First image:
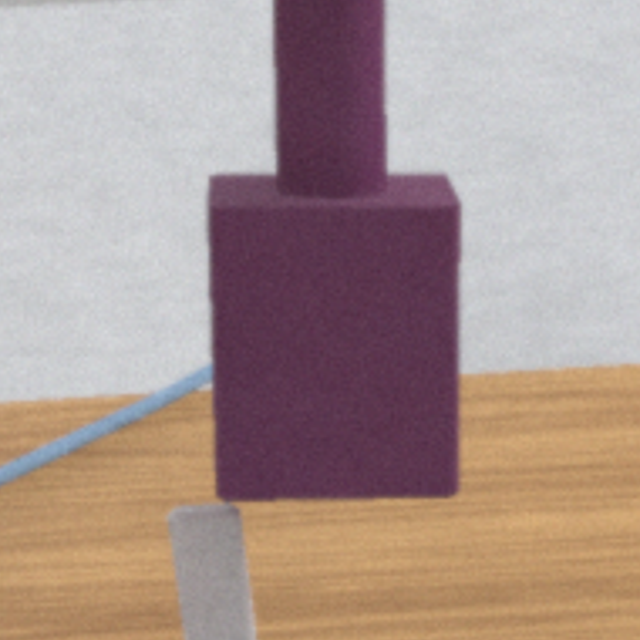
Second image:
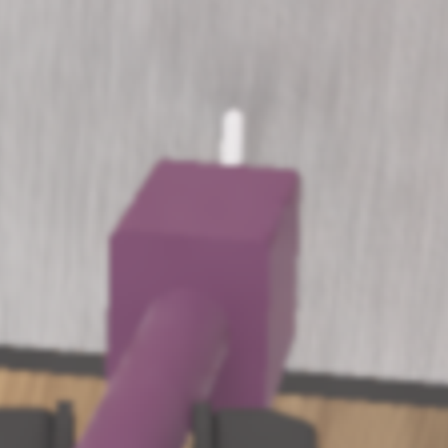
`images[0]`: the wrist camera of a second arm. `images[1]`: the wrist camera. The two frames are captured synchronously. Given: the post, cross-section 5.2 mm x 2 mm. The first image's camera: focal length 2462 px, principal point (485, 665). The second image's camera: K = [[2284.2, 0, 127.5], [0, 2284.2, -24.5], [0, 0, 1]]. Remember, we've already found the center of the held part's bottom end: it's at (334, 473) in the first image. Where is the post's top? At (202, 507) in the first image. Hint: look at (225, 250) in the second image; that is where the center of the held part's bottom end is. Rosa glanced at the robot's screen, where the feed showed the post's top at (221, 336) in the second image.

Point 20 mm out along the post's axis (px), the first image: (166, 233)
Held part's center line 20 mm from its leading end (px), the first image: (331, 185)
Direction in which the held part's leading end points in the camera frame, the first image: [-0.01, 0.94, 0.35]
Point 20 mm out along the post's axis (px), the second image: (214, 447)
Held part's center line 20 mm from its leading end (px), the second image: (186, 332)
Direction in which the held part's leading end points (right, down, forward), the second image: [0.20, -0.22, 0.96]
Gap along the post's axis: 2 mm
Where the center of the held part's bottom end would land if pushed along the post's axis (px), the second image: (225, 242)
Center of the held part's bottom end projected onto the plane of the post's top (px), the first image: (337, 495)
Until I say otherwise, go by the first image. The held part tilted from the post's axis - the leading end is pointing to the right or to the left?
Left
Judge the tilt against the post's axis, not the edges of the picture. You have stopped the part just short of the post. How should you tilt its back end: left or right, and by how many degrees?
Left, 5.3°
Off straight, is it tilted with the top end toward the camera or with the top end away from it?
Top away
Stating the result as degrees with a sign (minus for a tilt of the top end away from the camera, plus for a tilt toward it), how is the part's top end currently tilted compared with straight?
-7.7°
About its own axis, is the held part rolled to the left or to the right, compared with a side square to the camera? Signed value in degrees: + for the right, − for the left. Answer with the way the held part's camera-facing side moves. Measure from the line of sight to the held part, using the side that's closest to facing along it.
1.8
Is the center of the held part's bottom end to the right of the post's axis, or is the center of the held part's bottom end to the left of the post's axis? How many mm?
9 mm right
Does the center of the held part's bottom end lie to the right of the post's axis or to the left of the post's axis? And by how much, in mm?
9 mm right
